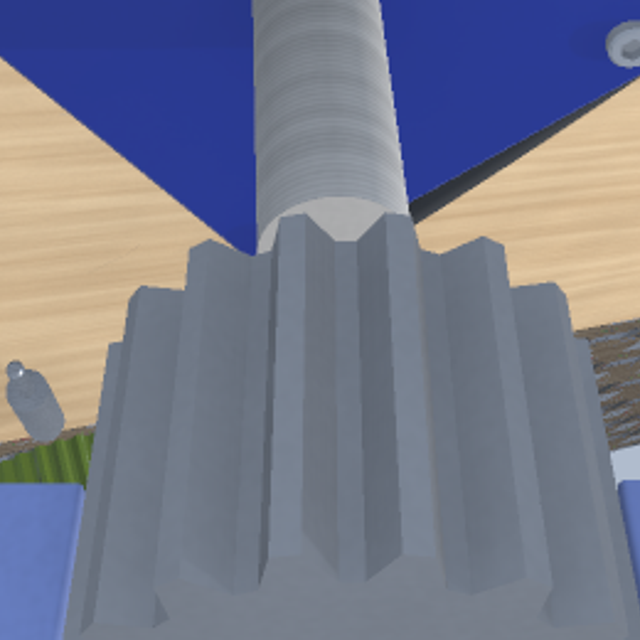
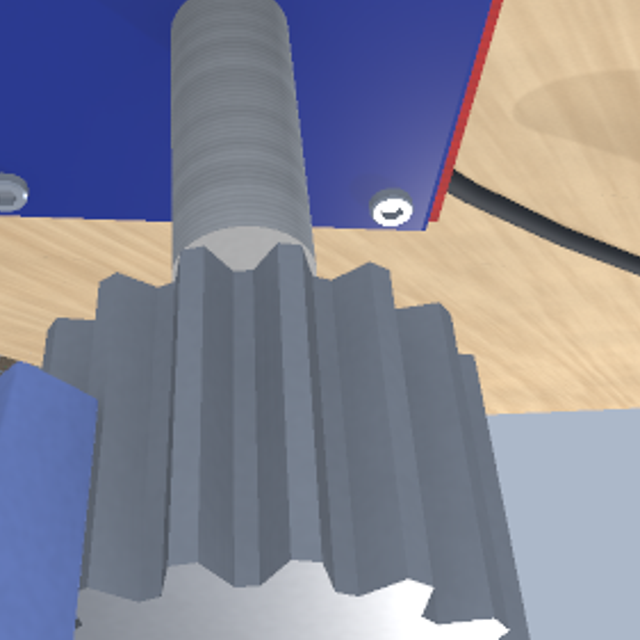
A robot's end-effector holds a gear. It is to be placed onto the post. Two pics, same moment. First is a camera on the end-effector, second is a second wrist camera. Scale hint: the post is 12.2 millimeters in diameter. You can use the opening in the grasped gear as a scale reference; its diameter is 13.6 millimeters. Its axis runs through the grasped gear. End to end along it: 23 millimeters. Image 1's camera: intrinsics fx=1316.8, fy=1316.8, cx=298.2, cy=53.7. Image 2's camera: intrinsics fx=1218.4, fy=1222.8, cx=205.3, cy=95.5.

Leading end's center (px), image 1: (347, 378)
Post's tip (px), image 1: (335, 251)
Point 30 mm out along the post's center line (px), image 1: (365, 624)
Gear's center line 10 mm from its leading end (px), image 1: (349, 505)
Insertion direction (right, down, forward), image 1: [-0.04, -0.63, 0.77]
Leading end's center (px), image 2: (253, 397)
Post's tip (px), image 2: (244, 275)
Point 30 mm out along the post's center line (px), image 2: (265, 630)
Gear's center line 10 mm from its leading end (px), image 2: (255, 515)
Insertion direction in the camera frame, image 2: [-0.02, -0.66, 0.75]
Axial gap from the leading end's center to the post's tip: 12.0 mm
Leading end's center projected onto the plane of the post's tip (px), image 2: (245, 276)
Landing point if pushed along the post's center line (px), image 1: (337, 251)
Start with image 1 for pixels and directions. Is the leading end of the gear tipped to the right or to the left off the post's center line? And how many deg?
3.0 degrees right
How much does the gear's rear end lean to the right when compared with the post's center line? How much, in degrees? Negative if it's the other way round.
-3.0
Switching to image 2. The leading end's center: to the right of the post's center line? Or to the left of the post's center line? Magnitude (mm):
0.1 mm right
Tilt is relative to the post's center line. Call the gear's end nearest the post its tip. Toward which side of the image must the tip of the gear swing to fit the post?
Left
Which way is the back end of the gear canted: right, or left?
It's canted left.
